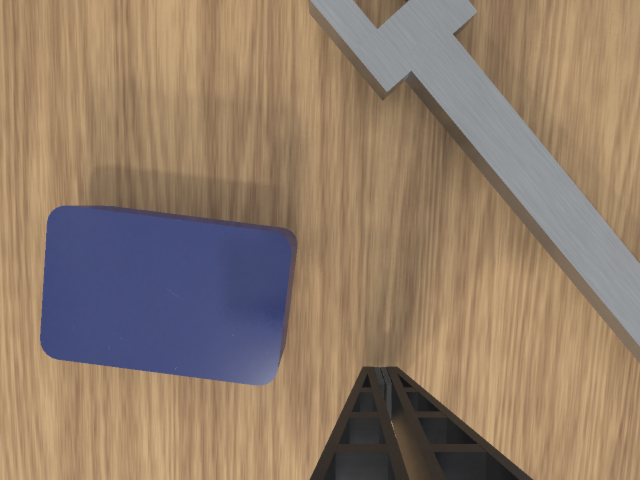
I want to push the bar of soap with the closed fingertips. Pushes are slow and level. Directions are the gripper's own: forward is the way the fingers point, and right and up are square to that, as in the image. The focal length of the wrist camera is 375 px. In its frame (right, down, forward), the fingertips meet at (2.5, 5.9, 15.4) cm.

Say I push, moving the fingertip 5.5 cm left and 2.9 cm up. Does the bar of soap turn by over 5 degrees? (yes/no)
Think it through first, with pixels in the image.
The push goes from (379, 383) to (245, 315).
In the image, it goes mostly left.
The center of mass is at (177, 289). Projected to the push's height, it's at (184, 285).
The push's line passes through the center of mass.
Pushing left, through the center of mass, slides it with almost no turn.
Answer: no

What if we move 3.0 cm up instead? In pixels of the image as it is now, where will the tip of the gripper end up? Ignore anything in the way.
(379, 312)

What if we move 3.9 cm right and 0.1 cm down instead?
(476, 386)
